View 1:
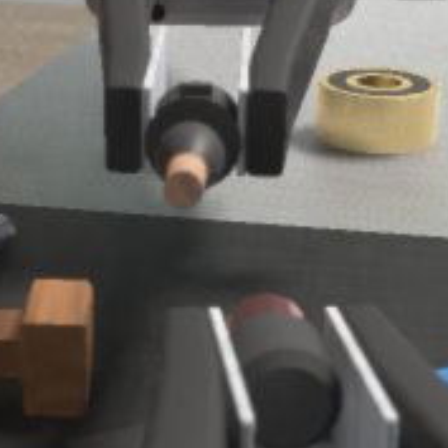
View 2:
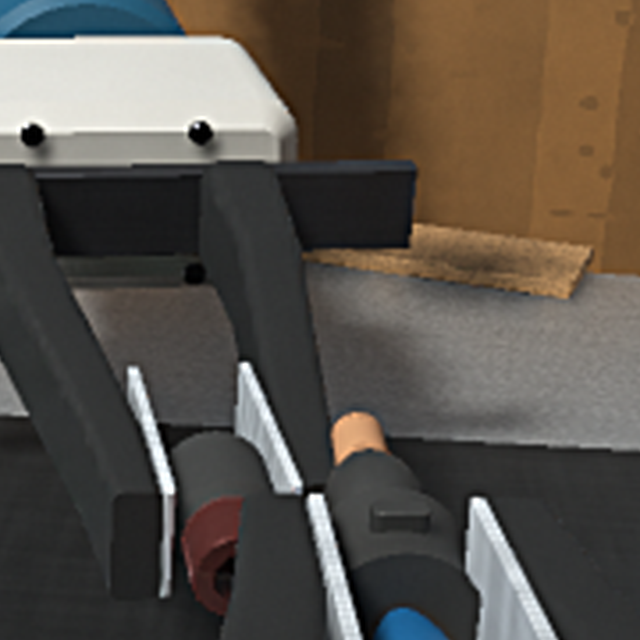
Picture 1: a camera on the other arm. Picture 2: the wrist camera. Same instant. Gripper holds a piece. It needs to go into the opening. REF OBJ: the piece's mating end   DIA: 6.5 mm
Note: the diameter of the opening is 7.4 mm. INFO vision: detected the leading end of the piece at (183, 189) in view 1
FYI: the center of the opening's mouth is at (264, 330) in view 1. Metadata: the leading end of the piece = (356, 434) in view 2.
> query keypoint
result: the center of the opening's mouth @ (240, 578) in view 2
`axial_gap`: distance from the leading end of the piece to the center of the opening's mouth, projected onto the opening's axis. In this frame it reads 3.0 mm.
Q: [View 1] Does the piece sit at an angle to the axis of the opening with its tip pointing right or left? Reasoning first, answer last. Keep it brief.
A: Tip at (183, 189)
50 mm back along its center line: (198, 117)
If it were straight, that would be at (170, 121)
The difference has a component of 28.2 px right
At about 5.13 px/mm, that's 28.2 / 5.13 = 5.5 mm
Its rear end leans asin(5.5 / 50) = 6° that way, so its tip points left
=> left
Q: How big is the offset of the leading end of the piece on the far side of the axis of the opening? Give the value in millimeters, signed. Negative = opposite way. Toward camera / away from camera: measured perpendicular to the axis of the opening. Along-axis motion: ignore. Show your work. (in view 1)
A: View 1: tip at (183, 189), opening at (264, 330)
View 2: tip at (356, 434), opening at (240, 578)
Let g be the gap along the axis, d the offset away from view 1's camera, and s the offset to the right in view 1
s ≈ -6.9 mm
In view 1 it looks 24.7 mm out along the axis: 0.39 g - 0.92 d - 0.04 s = 24.7
In view 2 it looks -13.2 mm out along the axis: 0.56 g + 0.71 d - 0.43 s = -13.2
Solving: g = 3.1 mm, d = -25.2 mm
=> -25.2
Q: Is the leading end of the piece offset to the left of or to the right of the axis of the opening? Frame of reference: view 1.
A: left
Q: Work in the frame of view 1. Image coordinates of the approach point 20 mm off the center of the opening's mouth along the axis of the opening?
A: (251, 287)
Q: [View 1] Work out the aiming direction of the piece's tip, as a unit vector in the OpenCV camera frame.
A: [-0.12, 0.30, -0.95]
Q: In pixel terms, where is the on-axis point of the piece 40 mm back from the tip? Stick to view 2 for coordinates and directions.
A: (398, 610)
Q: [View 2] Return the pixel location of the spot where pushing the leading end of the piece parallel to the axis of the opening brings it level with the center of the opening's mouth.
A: (351, 423)
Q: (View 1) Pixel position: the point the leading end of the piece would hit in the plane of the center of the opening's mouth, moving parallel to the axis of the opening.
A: (184, 194)
